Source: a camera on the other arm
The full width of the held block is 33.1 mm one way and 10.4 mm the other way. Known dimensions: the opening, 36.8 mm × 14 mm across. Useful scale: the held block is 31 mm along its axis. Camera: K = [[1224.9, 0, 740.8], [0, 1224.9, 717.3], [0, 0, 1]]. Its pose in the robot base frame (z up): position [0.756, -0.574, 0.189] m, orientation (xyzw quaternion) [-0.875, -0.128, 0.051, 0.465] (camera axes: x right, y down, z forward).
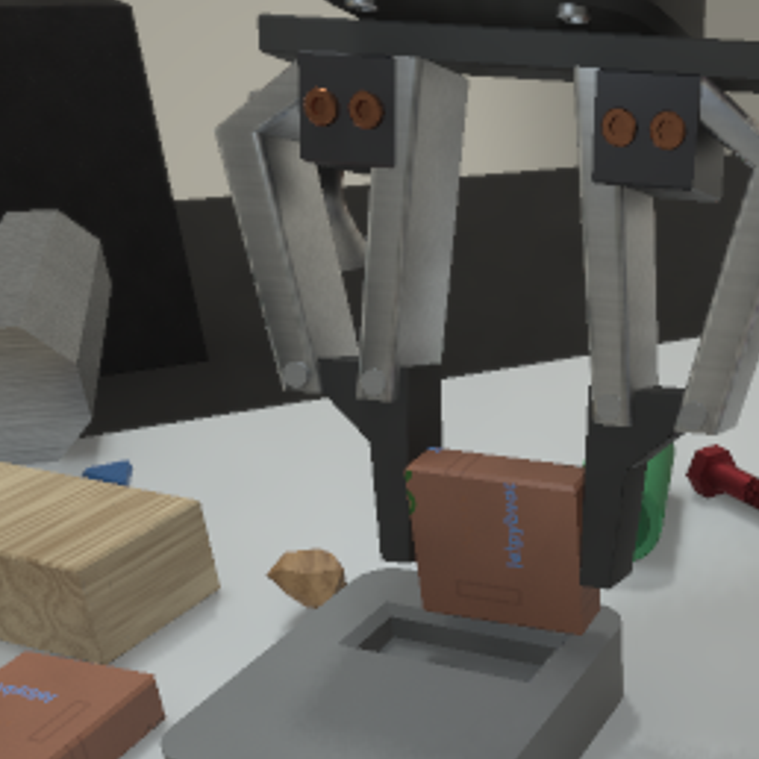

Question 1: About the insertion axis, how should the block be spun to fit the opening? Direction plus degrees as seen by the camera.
CW 3°

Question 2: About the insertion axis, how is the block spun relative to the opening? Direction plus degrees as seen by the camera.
CCW 3°

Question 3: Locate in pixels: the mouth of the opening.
[454, 640]

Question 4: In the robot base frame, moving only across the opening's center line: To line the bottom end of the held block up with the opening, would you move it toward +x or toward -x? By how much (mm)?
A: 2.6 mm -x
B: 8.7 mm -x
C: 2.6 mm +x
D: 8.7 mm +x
B

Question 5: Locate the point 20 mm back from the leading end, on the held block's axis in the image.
[504, 520]

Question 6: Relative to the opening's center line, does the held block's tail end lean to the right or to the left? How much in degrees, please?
0°

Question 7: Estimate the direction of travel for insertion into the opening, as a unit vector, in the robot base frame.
[0.00, 0.00, -1.00]

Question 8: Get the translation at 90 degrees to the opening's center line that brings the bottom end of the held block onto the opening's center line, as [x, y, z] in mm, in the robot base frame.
[-8.7, -8.3, 0.0]

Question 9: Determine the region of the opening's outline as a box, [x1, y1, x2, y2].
[351, 607, 556, 675]

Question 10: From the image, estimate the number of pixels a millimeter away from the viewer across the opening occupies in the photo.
2.6

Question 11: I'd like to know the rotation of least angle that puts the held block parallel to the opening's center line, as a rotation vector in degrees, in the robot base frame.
[0, 0, 0]

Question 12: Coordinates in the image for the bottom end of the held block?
[512, 613]

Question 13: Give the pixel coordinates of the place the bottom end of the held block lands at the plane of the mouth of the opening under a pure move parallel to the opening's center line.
[513, 627]

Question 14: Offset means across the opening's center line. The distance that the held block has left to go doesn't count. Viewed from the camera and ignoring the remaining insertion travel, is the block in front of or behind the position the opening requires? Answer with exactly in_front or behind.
behind

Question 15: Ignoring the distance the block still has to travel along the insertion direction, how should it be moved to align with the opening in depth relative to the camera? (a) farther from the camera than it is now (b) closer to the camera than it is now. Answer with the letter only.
b

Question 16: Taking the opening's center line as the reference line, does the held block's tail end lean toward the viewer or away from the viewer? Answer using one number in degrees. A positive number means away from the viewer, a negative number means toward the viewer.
0

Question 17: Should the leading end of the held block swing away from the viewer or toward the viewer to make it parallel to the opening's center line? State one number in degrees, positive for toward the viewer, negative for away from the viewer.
0

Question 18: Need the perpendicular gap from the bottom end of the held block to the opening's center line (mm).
12.0 mm
